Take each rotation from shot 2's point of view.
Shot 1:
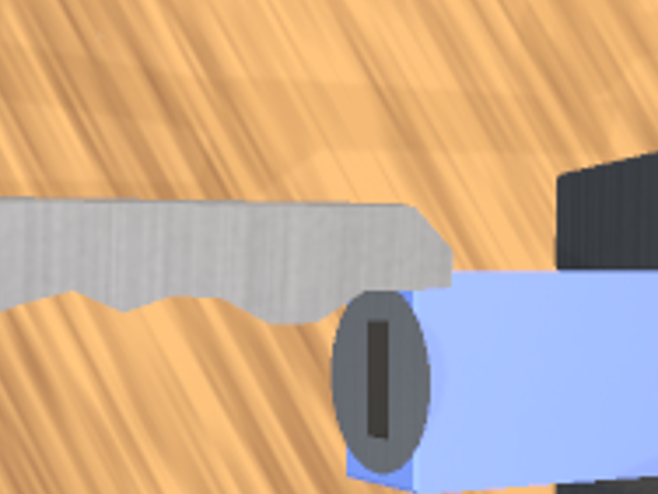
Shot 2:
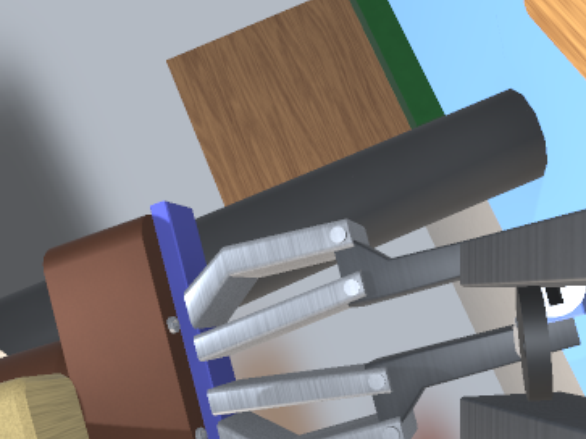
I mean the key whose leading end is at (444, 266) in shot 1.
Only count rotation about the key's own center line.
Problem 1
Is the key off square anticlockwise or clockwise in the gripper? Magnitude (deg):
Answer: anticlockwise, 6°
